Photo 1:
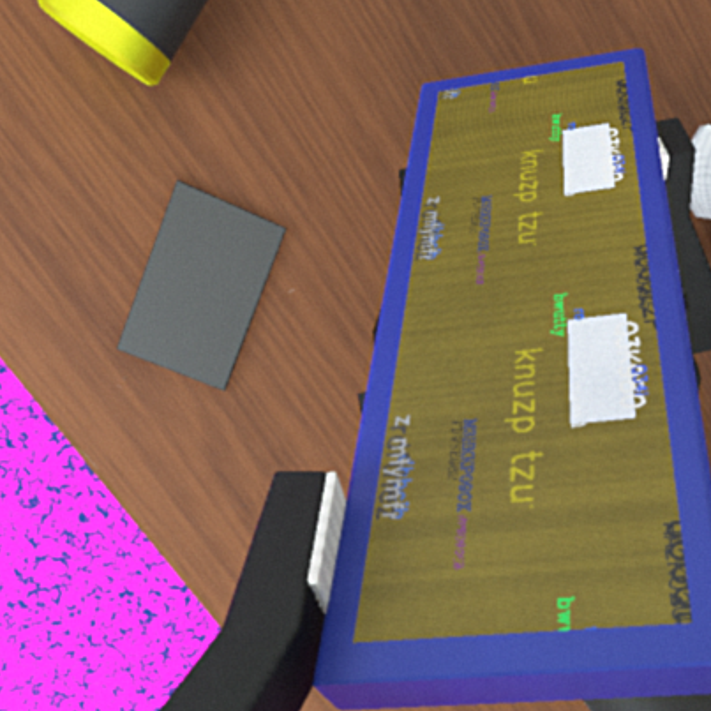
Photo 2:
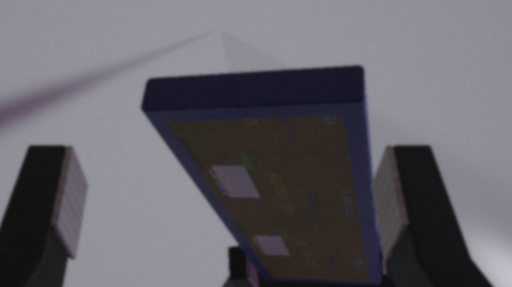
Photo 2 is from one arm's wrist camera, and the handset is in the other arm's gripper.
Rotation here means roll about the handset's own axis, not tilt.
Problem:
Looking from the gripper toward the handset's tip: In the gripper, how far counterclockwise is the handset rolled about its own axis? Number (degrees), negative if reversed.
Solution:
10

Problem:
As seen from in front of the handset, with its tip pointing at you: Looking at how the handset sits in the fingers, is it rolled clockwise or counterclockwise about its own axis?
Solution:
clockwise

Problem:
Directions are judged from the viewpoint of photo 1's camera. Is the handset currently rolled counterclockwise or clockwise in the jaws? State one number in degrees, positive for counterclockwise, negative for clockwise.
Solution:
10
